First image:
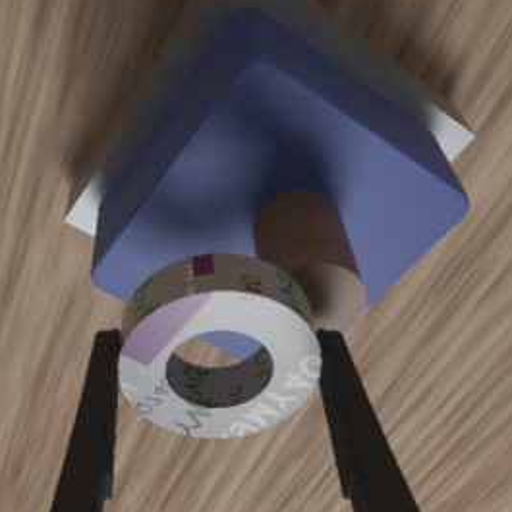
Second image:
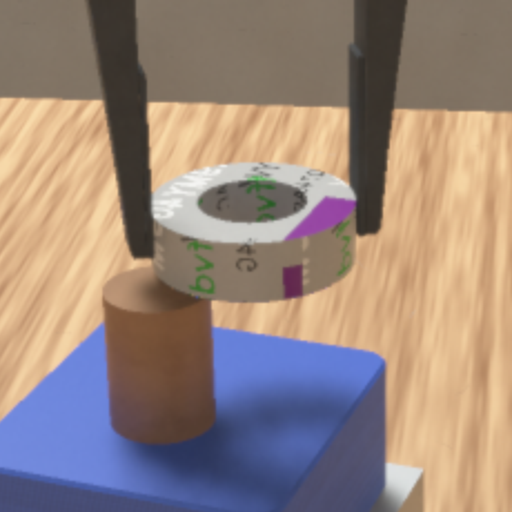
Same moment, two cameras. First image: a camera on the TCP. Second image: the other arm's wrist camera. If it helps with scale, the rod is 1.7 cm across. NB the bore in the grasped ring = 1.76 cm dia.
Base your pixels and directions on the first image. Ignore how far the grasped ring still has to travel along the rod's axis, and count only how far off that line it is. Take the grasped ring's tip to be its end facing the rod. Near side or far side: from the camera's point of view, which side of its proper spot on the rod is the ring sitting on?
Far side
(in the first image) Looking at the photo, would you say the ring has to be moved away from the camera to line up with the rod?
No
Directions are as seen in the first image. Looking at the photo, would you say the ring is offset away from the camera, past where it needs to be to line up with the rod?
Yes
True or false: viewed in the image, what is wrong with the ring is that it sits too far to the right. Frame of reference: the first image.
False
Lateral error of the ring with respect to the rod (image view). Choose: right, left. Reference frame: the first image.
Left
